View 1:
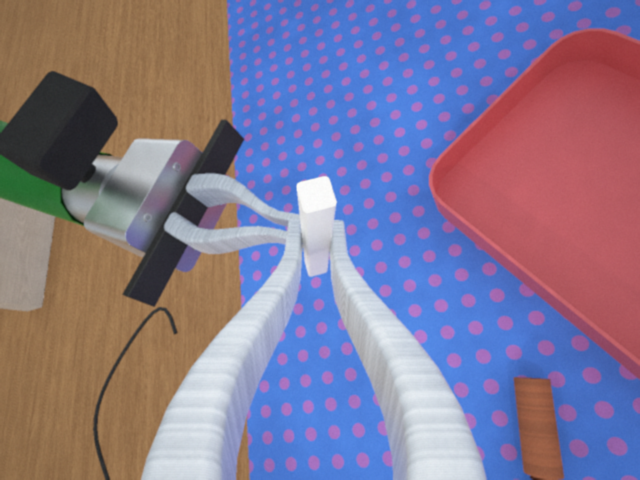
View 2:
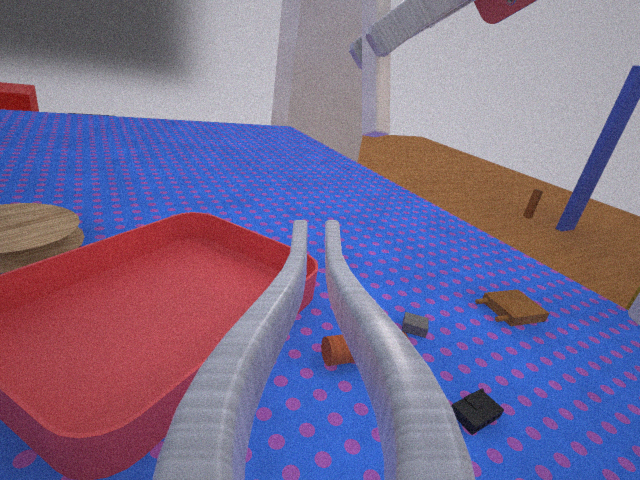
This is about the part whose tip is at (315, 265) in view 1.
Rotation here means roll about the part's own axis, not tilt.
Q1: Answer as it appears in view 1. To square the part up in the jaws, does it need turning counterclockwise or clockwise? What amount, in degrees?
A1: clockwise, 16°
